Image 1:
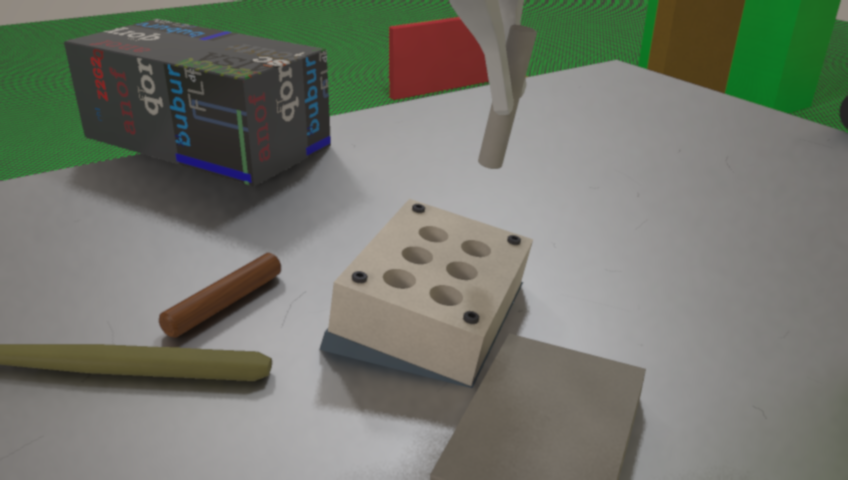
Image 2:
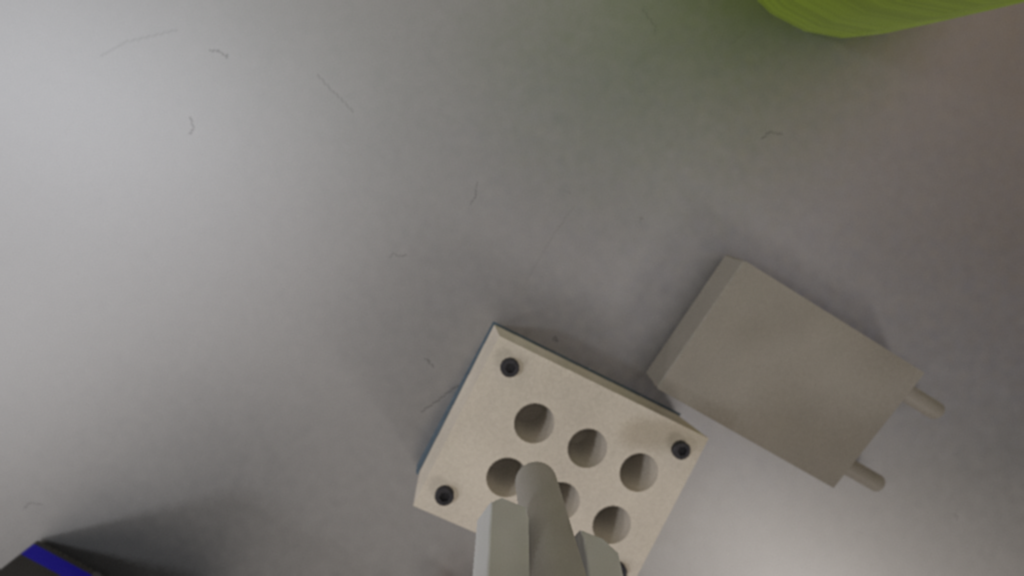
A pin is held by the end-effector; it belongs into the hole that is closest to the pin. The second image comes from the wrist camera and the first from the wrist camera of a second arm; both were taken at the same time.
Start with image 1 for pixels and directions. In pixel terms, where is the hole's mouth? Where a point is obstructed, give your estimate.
(475,248)

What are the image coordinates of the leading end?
(489,164)

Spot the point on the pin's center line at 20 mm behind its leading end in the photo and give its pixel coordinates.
(505,101)

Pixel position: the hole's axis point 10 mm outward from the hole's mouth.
(482,221)

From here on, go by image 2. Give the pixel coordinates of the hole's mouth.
(534,423)

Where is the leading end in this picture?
(535,481)

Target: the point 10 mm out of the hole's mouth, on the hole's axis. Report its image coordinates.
(540,439)

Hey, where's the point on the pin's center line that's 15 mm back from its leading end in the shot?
(544,523)

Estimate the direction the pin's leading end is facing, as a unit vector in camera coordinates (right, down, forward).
[-0.04, -0.04, 1.00]

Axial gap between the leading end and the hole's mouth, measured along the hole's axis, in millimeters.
28 mm

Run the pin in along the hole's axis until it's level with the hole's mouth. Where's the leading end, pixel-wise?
(518,427)

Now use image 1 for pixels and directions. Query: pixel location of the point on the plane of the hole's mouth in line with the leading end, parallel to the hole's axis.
(471,241)

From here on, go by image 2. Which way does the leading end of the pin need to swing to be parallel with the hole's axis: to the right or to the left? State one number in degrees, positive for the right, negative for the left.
-2.6

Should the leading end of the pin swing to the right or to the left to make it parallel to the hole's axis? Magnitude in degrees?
2.6° left

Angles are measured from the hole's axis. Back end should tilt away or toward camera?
away

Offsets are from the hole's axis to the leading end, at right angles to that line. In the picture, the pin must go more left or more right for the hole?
More right

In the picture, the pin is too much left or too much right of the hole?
Too much left

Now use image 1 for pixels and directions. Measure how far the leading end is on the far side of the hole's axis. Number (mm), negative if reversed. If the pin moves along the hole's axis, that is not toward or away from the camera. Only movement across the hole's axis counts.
3

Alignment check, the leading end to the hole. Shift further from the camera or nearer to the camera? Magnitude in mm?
3 mm nearer
